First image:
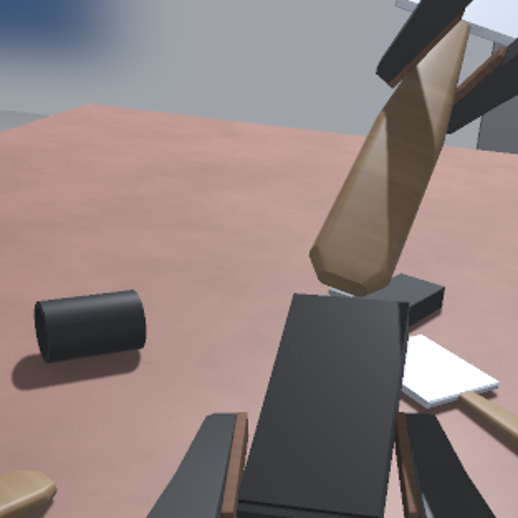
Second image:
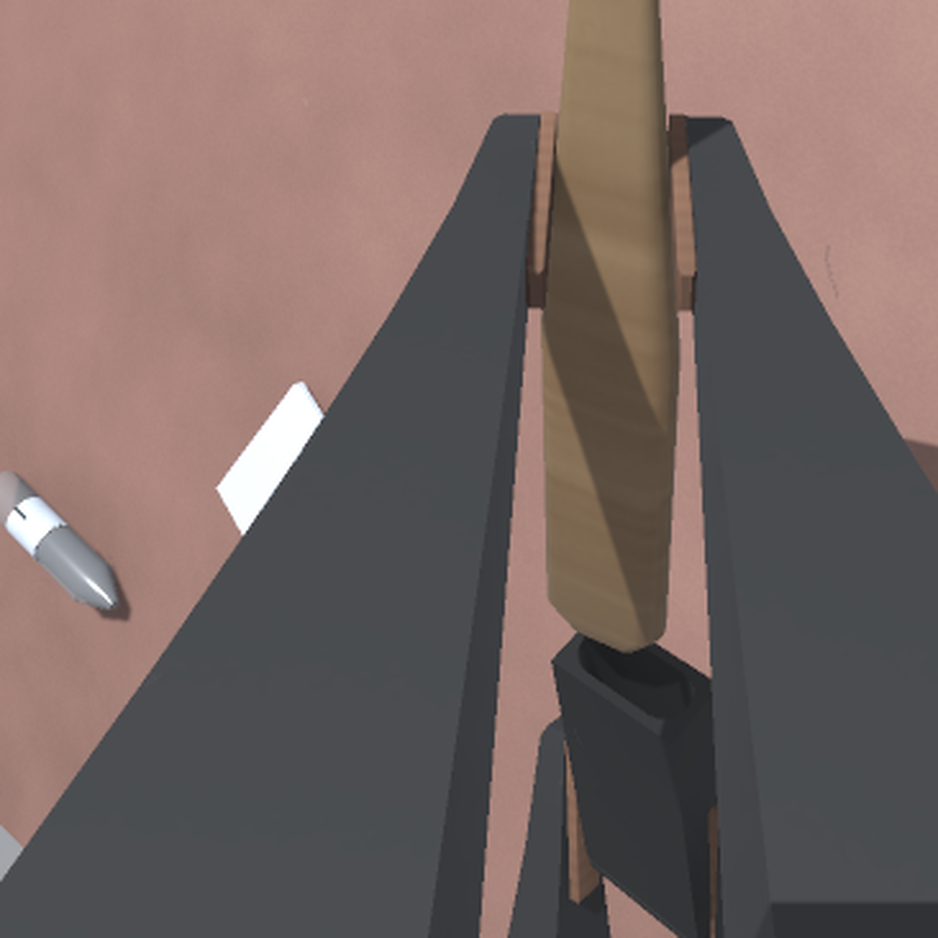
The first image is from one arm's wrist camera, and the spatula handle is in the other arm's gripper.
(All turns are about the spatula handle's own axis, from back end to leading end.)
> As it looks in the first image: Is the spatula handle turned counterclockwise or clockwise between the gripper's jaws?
Counterclockwise
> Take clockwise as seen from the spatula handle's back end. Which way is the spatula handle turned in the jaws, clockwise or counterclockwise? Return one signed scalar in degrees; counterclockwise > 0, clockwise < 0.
-25
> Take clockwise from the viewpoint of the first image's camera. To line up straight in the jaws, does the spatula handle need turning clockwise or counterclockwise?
Clockwise
